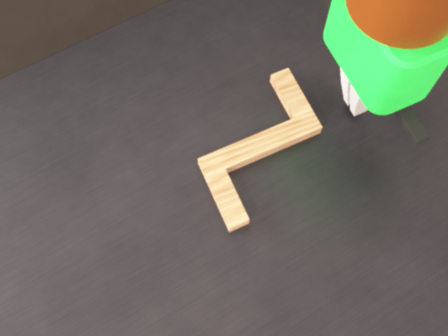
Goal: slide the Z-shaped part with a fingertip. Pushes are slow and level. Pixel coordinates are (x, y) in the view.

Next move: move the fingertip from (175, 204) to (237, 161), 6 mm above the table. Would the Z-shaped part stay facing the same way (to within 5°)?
Yes
